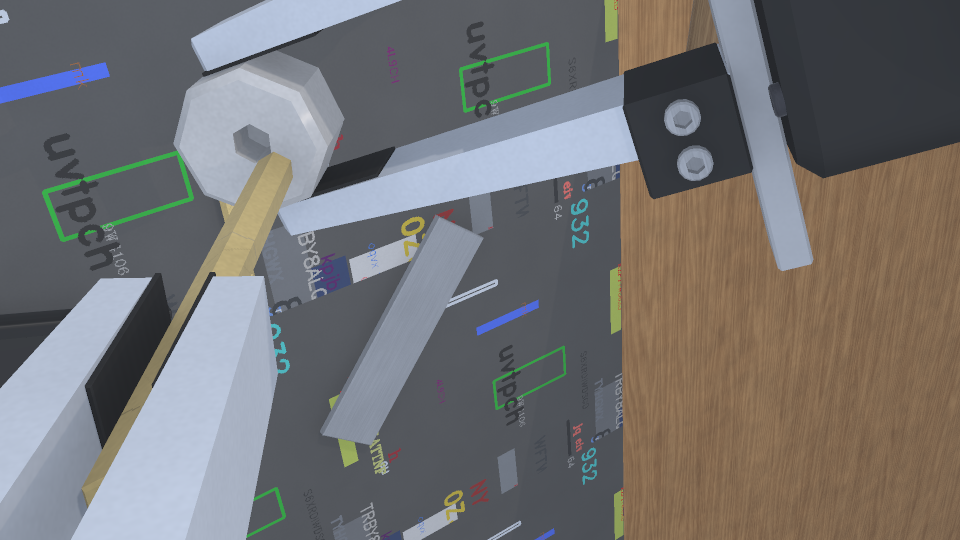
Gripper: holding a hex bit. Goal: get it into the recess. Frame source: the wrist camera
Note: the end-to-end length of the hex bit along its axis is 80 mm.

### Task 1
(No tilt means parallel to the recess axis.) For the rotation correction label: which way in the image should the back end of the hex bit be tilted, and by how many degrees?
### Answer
Left, 5°
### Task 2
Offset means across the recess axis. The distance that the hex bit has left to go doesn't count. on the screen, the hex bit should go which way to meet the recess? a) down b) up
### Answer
b
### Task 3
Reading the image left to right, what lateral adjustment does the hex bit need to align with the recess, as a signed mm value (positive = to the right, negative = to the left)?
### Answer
-4 mm
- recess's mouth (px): (252, 143)
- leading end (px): (276, 168)
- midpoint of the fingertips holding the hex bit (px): (195, 321)
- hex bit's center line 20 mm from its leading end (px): (252, 218)
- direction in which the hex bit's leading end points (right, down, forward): [-0.03, -0.48, 0.88]
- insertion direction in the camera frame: [0.05, -0.48, 0.88]
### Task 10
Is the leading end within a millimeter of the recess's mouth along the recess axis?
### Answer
yes
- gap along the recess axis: 0 mm
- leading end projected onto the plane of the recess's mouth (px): (276, 167)
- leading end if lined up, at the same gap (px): (251, 144)
